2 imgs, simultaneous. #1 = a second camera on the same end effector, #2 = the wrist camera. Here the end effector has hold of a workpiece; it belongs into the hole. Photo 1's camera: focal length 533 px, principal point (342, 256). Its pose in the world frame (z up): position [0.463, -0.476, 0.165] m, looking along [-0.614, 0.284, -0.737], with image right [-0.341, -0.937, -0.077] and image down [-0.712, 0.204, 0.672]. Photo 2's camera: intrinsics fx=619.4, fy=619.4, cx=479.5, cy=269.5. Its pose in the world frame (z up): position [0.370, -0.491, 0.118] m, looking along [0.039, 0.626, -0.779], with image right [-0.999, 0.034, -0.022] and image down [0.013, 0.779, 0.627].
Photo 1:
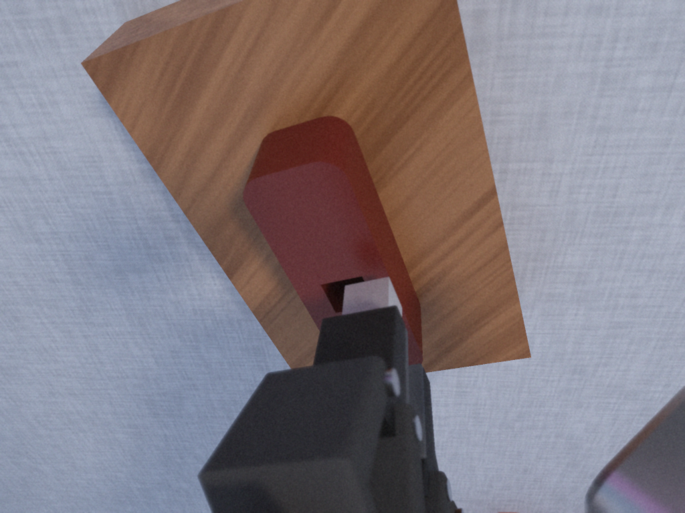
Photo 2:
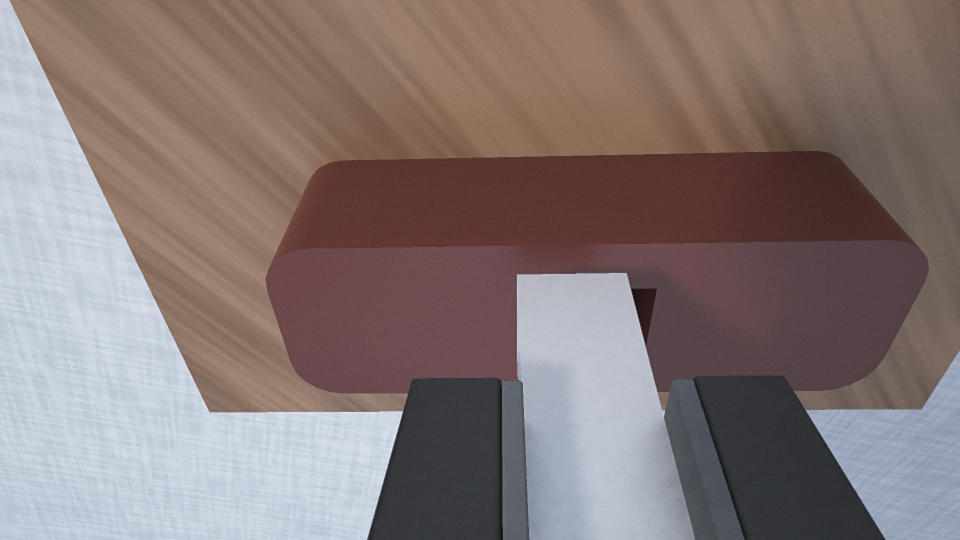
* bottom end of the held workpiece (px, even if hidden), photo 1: (373, 294)
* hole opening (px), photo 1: (348, 295)
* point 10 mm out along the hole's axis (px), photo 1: (346, 320)
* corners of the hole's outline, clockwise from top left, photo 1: (320, 284), (362, 276), (375, 305), (335, 313)
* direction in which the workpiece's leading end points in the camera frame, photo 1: [0.08, -0.67, 0.74]
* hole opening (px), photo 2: (603, 324)
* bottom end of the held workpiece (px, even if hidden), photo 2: (567, 308)
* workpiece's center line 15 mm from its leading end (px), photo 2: (581, 408)
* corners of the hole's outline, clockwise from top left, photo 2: (559, 289), (657, 288), (644, 355), (555, 356)
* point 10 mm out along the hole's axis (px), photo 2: (614, 378)
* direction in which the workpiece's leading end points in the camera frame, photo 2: [0.02, -0.63, 0.78]
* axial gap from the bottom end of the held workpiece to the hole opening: 8.1 mm
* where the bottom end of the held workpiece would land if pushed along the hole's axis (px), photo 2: (562, 267)
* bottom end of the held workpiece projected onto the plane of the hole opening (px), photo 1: (374, 274)
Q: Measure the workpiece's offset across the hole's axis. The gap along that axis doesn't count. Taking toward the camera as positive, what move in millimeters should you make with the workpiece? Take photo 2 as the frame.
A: -11.4 mm
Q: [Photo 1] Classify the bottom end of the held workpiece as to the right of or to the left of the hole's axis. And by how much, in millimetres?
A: 7.3 mm right
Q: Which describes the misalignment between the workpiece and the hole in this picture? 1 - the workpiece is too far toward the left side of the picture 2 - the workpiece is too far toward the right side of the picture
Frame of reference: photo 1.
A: 2
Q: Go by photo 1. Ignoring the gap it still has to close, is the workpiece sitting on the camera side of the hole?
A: Yes
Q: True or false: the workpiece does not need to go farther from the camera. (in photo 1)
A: False
